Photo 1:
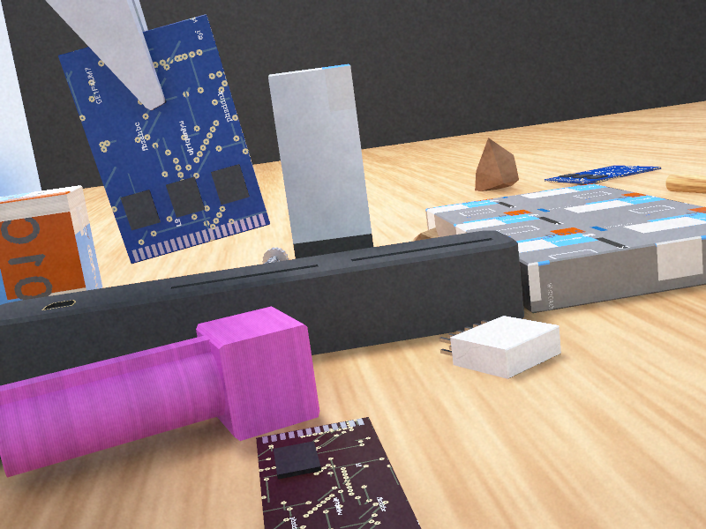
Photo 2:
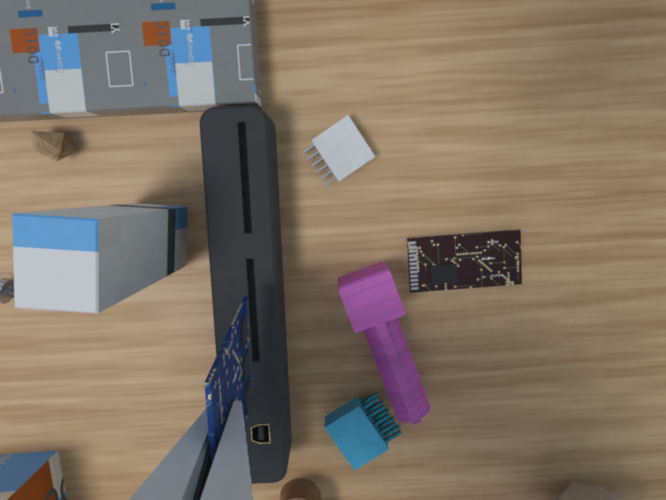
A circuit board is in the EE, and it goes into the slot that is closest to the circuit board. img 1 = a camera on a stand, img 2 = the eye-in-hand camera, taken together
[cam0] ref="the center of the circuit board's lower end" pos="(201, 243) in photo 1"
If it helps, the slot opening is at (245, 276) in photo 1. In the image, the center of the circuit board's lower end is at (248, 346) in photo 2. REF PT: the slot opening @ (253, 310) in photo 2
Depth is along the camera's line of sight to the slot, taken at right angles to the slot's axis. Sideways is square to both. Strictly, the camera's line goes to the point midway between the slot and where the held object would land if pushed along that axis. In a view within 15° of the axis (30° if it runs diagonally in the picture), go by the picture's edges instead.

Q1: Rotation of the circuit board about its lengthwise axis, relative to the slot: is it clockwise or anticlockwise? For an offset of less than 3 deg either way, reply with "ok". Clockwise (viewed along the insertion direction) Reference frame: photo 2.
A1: ok

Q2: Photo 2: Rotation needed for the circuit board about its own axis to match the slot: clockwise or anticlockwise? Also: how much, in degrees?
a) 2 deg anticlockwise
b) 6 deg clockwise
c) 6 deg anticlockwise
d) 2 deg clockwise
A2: a

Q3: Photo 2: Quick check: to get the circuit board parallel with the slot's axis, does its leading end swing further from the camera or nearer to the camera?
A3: Further

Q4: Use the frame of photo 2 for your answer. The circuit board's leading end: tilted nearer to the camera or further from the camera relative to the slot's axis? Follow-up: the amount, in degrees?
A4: Nearer, 6 deg

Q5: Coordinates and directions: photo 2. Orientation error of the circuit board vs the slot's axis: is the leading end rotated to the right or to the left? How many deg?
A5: Left, 5 deg

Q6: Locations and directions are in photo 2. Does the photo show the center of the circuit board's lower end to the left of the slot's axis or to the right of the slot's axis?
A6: Right

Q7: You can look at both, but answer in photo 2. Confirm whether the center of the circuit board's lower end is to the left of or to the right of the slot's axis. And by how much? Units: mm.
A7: Right, 5.9 mm

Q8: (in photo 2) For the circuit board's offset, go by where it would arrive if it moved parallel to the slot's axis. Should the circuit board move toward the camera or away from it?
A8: toward

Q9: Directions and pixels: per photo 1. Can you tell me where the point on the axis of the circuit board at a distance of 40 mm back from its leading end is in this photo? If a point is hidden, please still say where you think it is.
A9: (159, 116)

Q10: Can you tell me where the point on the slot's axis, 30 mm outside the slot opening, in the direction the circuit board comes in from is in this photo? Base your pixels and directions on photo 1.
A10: (229, 181)

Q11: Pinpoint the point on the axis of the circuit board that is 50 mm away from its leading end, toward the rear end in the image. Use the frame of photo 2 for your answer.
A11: (223, 422)

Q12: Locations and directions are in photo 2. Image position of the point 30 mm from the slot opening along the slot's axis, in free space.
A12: (239, 332)

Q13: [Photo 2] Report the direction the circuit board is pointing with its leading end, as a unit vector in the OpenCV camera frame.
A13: [-0.02, -0.27, 0.96]

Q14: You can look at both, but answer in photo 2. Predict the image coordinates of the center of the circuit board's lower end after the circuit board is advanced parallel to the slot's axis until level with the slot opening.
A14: (253, 337)

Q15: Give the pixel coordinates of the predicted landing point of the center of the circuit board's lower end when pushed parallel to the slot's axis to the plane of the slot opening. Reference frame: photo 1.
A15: (207, 281)
